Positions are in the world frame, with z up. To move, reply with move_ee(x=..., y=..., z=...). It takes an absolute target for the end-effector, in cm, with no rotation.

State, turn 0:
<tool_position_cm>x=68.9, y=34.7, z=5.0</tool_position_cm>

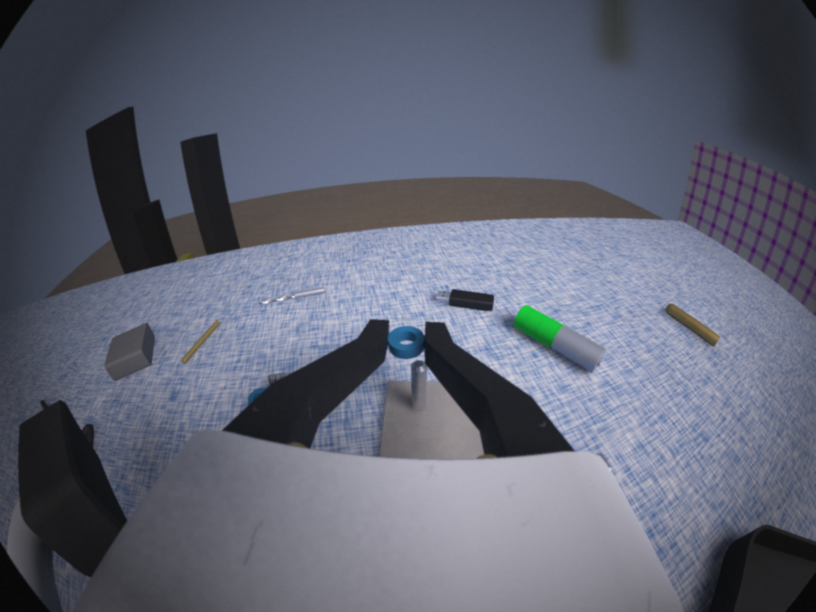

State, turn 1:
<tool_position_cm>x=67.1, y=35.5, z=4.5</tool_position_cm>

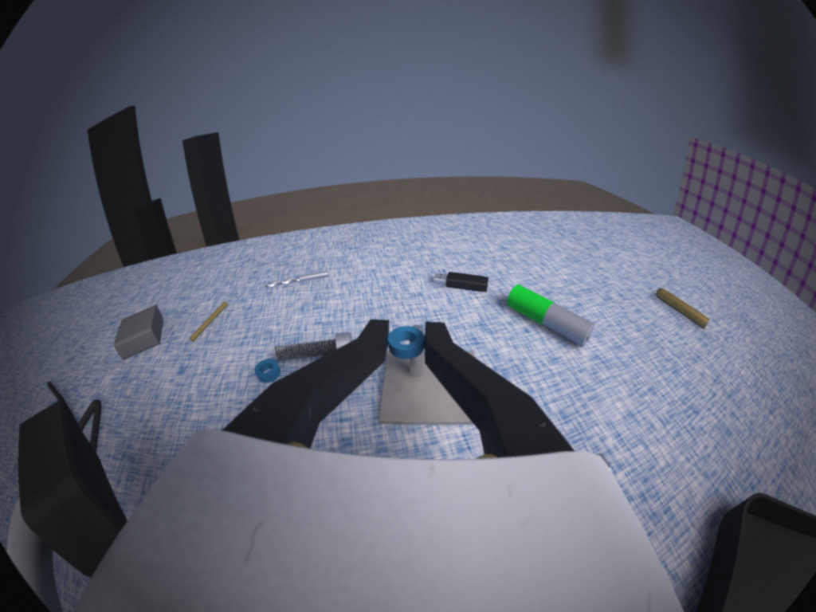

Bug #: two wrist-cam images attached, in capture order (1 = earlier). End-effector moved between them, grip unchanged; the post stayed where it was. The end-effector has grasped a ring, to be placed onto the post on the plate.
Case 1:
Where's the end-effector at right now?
x=67.1, y=35.5, z=4.5
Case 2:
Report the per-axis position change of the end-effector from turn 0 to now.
x=-1.8, y=0.8, z=-0.5
